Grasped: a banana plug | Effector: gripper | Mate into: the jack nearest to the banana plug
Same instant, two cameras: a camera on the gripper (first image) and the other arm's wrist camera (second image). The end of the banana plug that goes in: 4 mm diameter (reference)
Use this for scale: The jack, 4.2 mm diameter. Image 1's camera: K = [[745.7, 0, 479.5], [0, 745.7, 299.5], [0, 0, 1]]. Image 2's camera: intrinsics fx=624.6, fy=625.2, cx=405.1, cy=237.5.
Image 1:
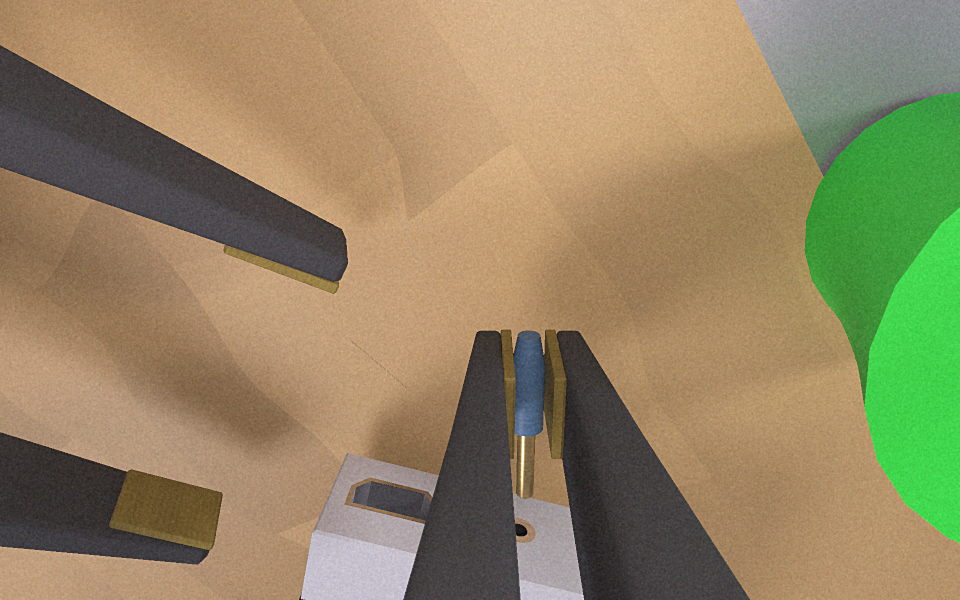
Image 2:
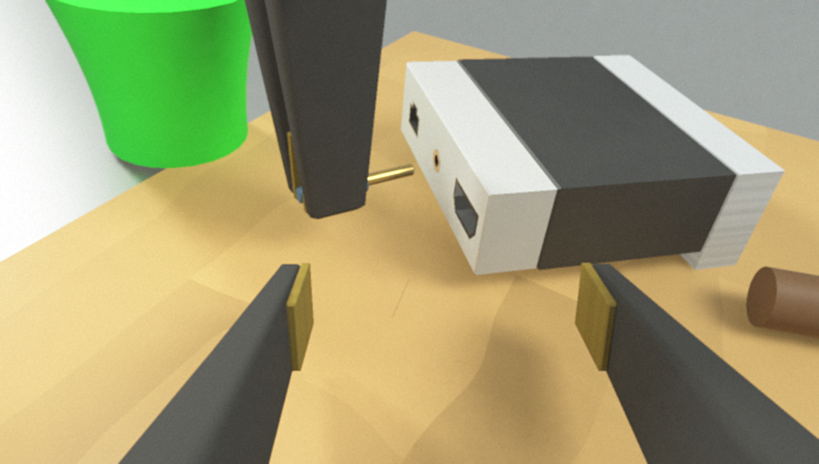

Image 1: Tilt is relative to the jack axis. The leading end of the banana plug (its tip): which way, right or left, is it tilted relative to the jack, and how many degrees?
Right, 13°
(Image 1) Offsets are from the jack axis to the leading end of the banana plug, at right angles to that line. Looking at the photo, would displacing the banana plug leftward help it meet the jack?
No
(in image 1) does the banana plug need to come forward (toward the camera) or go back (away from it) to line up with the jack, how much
forward, 2.1 mm
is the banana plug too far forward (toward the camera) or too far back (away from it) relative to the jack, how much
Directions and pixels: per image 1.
too far back, 2.1 mm
